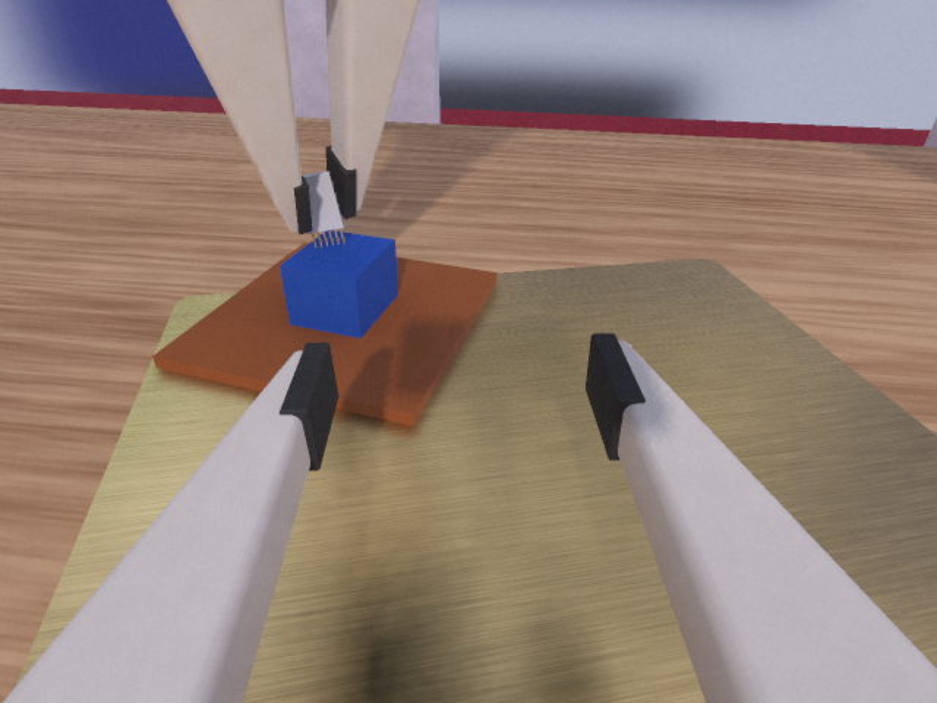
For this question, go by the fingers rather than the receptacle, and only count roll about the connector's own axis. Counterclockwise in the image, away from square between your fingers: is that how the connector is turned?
No
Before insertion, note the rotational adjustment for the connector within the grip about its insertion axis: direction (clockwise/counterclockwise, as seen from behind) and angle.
Counterclockwise, 31°
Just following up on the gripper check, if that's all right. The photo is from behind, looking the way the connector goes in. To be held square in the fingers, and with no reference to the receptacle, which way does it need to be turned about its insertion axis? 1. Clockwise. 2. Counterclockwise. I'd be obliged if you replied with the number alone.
2
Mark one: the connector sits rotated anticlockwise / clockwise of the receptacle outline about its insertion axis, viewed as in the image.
anticlockwise
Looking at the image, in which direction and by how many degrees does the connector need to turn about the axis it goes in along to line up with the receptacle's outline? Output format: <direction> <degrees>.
clockwise 20
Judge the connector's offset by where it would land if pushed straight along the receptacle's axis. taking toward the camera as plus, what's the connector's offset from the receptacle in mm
-11.8 mm
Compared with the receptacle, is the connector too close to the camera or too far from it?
Too far
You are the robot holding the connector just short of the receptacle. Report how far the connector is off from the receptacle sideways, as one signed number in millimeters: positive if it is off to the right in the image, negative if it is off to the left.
+2.8 mm
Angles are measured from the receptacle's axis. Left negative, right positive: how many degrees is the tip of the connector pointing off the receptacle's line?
9°
